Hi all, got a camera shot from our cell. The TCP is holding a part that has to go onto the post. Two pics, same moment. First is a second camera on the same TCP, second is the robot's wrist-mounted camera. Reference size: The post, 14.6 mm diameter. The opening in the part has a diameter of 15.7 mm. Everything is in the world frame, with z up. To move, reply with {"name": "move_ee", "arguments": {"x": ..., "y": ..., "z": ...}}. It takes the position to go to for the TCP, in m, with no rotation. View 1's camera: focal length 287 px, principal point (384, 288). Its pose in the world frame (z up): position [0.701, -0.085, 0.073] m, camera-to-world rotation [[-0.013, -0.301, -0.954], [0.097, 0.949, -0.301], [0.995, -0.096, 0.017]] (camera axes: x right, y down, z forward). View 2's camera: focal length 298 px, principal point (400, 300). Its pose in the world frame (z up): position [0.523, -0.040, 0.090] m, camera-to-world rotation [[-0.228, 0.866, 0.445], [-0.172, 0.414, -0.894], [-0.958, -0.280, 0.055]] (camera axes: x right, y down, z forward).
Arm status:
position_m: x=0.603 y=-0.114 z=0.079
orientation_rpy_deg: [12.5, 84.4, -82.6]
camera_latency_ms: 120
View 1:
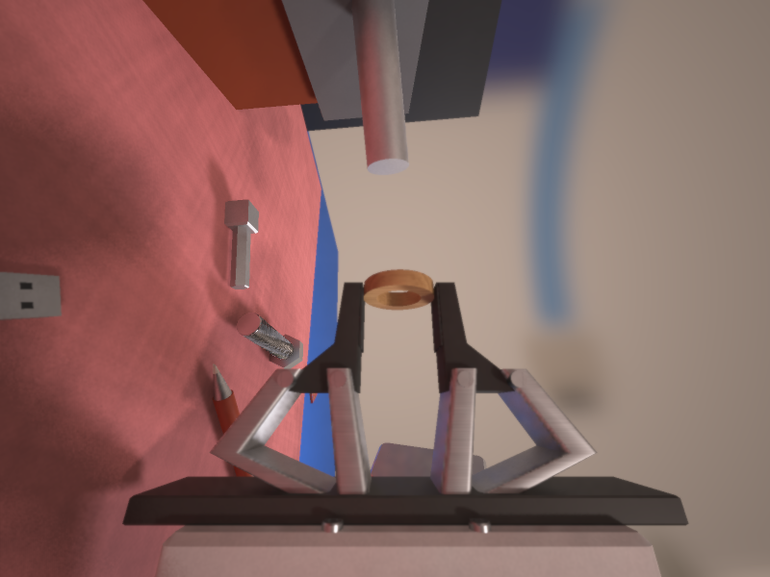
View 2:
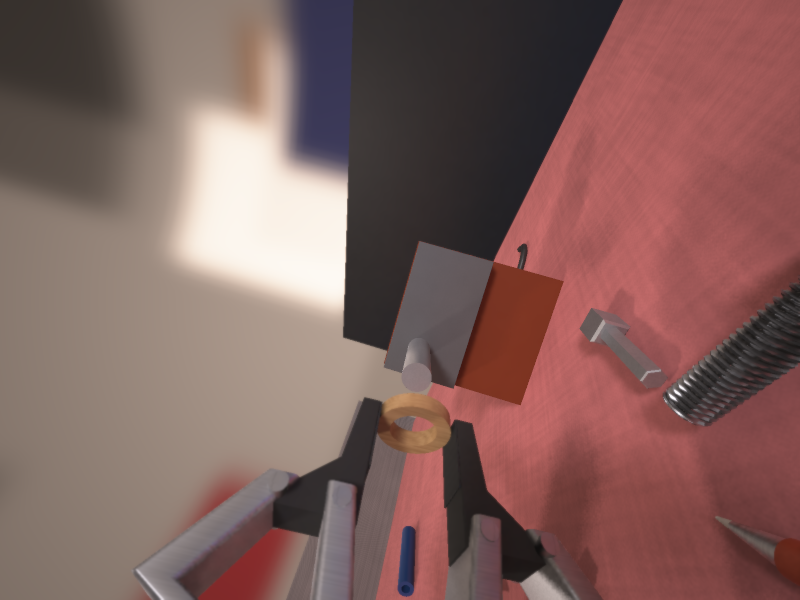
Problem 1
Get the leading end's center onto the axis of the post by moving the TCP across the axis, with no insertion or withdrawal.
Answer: {"name": "move_ee", "arguments": {"x": 0.604, "y": -0.114, "z": 0.079}}

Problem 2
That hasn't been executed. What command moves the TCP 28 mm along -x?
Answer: {"name": "move_ee", "arguments": {"x": 0.575, "y": -0.114, "z": 0.079}}
